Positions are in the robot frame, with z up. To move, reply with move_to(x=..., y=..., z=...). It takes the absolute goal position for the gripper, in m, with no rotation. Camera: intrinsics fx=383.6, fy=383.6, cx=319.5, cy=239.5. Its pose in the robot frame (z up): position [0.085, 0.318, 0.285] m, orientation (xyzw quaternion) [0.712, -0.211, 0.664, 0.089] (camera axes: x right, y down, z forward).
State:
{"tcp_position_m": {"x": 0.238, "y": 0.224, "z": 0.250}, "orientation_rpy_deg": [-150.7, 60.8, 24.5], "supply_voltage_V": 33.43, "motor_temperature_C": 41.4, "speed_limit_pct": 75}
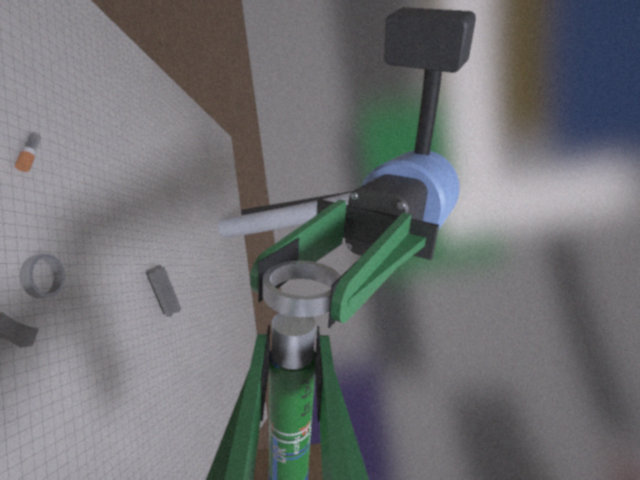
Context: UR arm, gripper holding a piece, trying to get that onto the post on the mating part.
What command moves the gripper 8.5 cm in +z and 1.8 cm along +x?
move_to(x=0.256, y=0.224, z=0.335)
